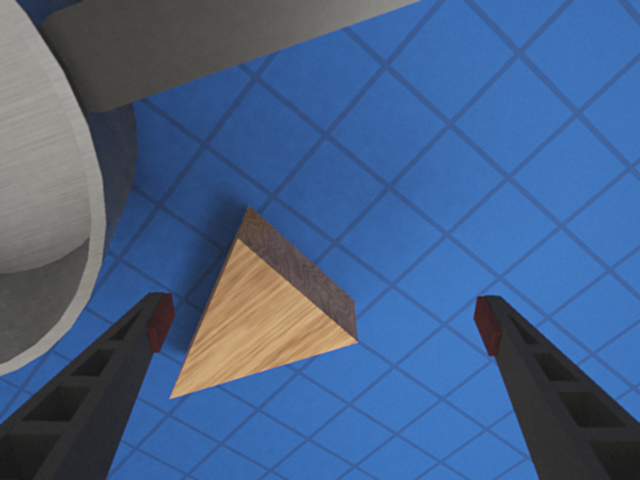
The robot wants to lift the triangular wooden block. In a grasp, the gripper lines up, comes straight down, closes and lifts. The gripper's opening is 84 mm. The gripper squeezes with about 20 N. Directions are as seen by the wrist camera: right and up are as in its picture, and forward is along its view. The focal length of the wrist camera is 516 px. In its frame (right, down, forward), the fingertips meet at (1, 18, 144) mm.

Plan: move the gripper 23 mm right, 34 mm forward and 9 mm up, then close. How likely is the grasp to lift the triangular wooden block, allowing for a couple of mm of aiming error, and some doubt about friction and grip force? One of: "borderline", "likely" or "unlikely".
unlikely

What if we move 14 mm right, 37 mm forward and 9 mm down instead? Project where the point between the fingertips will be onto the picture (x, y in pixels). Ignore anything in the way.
(361, 317)

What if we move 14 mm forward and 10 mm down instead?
(323, 331)

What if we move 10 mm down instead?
(324, 341)

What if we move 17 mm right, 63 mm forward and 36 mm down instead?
(364, 374)

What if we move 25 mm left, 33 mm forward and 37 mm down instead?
(250, 400)

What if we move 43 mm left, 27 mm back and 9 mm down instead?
(136, 360)
